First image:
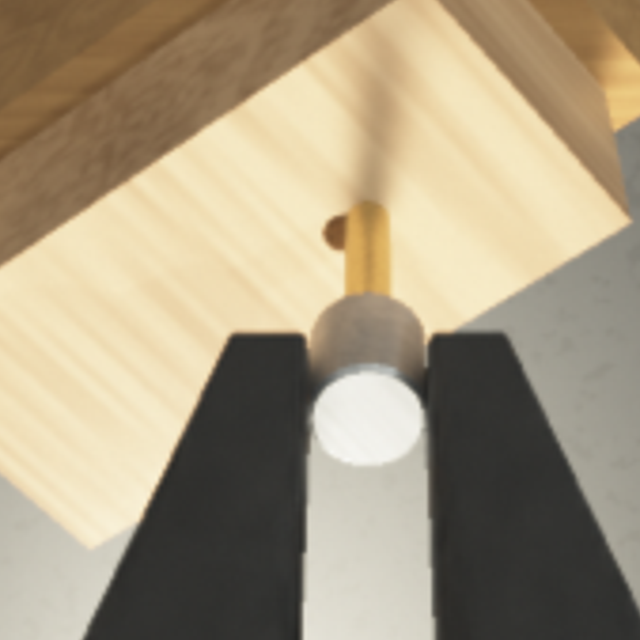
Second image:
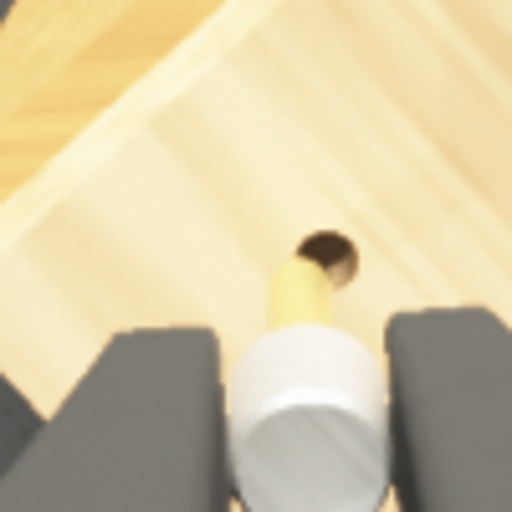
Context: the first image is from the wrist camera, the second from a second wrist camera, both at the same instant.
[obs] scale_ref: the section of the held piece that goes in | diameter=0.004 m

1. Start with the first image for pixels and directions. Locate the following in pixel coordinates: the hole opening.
(346, 233)

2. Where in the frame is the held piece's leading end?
(367, 220)

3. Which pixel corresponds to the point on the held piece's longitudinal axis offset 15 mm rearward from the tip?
(367, 316)

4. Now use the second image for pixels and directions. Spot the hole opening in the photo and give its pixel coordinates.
(326, 261)

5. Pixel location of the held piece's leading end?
(298, 288)

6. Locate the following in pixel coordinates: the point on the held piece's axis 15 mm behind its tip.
(305, 375)

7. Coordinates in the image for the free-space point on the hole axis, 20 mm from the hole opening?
(337, 348)

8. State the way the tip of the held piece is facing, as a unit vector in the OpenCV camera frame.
[-0.02, -0.29, 0.96]

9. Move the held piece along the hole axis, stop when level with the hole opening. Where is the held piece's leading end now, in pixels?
(298, 287)

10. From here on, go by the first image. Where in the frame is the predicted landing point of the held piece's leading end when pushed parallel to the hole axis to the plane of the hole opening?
(367, 218)

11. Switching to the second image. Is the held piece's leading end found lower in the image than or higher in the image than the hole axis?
Lower

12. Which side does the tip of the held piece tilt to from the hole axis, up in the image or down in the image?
Up

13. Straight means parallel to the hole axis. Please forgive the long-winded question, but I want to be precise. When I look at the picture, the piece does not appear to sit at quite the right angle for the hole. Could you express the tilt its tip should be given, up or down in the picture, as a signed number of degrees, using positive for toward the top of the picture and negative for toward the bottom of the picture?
-5°

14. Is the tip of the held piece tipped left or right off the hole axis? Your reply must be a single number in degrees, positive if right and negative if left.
0

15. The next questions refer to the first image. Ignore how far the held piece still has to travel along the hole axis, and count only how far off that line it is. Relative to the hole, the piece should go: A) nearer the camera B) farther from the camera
B

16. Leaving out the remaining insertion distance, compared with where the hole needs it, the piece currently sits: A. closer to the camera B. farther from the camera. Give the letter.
A
